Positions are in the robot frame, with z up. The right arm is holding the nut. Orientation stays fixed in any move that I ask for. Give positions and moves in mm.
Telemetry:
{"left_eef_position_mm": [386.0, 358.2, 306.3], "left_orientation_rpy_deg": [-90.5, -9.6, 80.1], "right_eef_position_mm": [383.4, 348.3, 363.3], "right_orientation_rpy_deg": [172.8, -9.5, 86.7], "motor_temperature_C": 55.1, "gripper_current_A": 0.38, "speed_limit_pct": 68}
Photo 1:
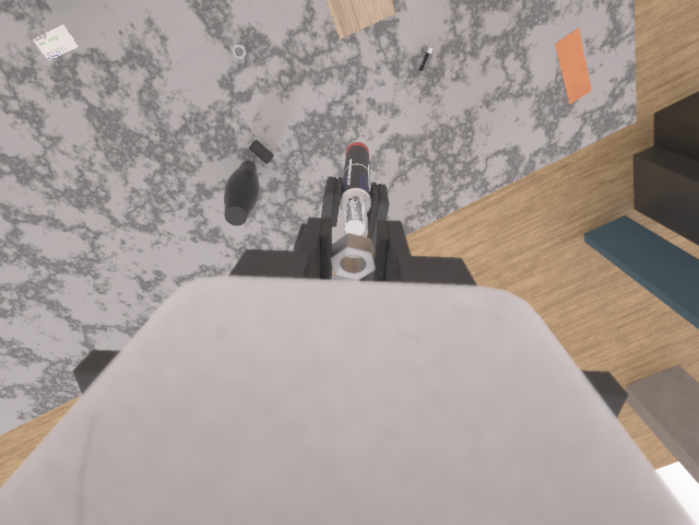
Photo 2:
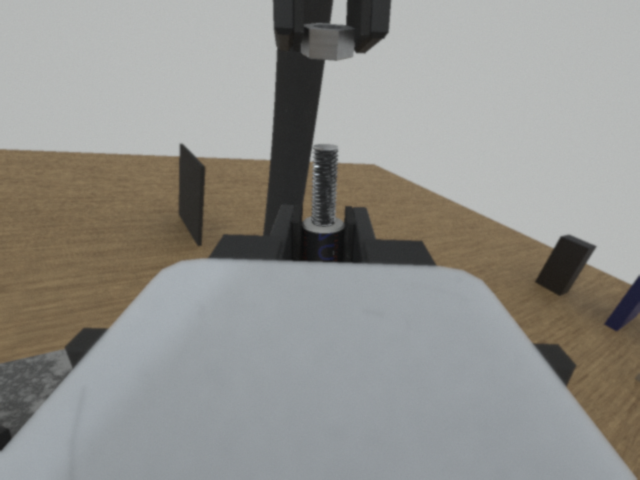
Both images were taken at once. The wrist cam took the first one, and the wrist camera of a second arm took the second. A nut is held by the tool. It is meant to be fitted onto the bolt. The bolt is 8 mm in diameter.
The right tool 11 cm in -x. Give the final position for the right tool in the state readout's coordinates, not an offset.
[273.4, 348.3, 363.3]
